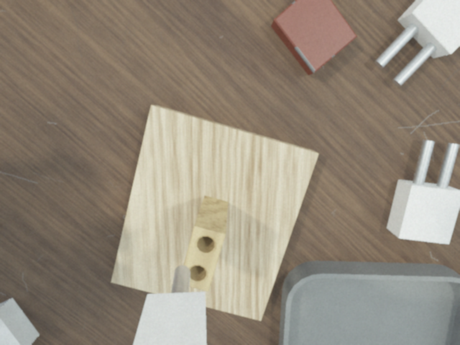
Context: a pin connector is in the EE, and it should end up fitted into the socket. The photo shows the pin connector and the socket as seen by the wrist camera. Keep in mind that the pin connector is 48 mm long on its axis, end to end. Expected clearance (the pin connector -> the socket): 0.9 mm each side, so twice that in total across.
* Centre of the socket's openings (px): (201, 260)
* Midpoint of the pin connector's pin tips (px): (182, 290)
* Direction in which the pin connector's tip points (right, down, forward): [-0.10, -0.21, 0.97]
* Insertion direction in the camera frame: [0.01, -0.21, 0.98]
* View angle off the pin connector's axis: 31 degrees
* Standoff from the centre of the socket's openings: 2.13 cm
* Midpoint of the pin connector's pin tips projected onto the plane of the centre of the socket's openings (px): (191, 258)
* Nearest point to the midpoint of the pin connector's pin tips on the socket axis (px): (194, 292)
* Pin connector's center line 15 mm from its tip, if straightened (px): (173, 323)
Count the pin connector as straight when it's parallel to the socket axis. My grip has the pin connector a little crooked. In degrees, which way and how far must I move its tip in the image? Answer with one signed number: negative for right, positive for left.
-6°
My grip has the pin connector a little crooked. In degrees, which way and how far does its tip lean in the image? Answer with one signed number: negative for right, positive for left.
6°
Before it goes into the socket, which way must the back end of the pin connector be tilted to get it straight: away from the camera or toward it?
The back end must be tilted 2° away from the camera.
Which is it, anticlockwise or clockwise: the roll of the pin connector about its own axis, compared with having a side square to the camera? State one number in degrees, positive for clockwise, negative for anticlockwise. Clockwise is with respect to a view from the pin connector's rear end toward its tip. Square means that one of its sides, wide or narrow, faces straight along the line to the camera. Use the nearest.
-6
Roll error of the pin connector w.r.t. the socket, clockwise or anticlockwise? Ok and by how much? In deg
15 degrees anticlockwise
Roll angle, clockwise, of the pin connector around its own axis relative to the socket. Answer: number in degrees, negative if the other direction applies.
-15
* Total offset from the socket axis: 0.35 cm
